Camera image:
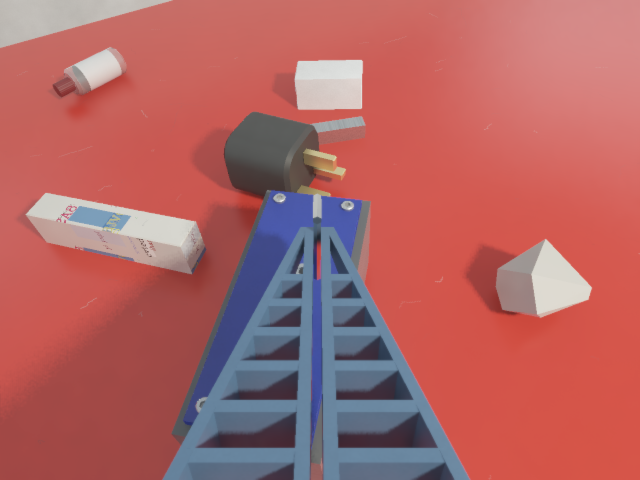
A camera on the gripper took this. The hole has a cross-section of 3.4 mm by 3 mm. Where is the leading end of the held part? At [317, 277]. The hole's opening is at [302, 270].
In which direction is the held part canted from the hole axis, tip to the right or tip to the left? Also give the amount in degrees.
5 degrees left

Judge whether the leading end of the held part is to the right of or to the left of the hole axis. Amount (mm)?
5.1 mm right

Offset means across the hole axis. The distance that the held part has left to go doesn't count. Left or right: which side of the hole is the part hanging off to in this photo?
right

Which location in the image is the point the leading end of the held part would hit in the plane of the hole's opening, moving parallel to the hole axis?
[317, 280]

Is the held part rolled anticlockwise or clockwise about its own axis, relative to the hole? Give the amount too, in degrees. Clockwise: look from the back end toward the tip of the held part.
Hard to tell from this view: somewhere between 7 degrees clockwise and 31 degrees anticlockwise. A closer look or another angle would help.

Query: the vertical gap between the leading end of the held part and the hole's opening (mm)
1.9

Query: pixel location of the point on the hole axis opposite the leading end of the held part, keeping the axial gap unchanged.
[302, 267]

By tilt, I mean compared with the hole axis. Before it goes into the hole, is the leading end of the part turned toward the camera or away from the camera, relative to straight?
toward

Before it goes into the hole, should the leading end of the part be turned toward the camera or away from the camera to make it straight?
away

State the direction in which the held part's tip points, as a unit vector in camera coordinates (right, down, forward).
[-0.01, 0.80, 0.60]

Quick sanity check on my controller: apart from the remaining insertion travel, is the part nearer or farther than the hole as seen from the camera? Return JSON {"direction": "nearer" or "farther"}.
{"direction": "nearer"}

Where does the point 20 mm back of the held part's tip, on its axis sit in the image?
[317, 234]

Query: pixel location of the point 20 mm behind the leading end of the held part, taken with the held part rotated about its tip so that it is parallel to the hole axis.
[313, 243]
